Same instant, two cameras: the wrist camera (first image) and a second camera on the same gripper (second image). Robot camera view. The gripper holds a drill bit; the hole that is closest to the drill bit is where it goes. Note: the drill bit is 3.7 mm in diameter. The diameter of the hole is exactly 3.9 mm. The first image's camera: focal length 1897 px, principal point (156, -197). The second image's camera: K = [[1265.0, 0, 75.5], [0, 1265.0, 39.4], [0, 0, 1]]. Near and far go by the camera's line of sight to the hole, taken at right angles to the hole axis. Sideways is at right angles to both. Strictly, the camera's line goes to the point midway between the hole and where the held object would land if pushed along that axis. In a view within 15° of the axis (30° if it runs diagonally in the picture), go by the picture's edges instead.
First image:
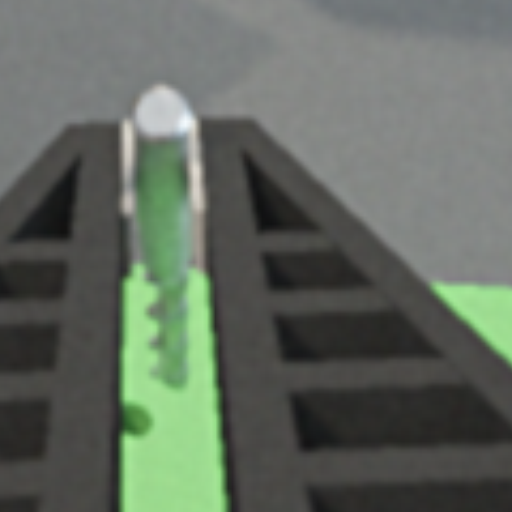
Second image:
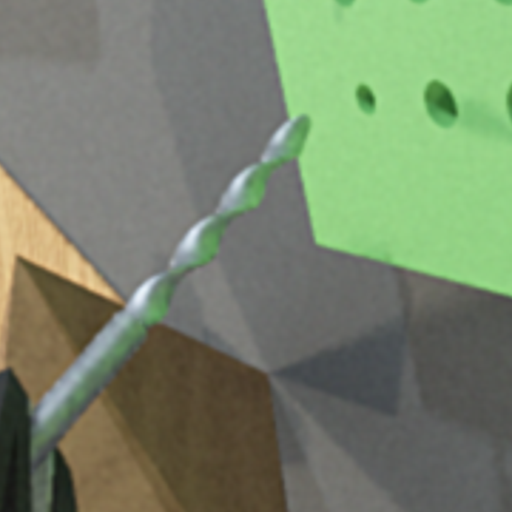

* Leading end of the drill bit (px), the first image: (168, 377)
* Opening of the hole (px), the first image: (133, 419)
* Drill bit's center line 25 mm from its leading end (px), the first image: (166, 293)
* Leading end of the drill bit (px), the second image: (304, 125)
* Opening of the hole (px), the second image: (365, 99)
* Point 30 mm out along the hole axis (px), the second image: (142, 167)
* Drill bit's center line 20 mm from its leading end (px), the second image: (210, 233)
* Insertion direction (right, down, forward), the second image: [0.90, -0.23, 0.36]
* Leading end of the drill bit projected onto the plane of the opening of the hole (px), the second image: (380, 101)
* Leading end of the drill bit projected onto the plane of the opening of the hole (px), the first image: (136, 446)
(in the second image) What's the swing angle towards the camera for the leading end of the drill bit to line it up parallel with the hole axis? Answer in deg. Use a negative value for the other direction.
17
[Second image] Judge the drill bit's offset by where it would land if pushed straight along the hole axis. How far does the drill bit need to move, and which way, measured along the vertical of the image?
0.7 mm toward the top
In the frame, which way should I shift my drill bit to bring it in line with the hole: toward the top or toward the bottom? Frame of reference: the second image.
top
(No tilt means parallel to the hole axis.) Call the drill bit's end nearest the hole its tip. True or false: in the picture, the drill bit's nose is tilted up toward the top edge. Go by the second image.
True
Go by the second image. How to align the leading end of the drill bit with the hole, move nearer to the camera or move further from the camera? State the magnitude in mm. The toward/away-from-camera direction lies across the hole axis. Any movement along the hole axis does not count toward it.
2.9 mm further
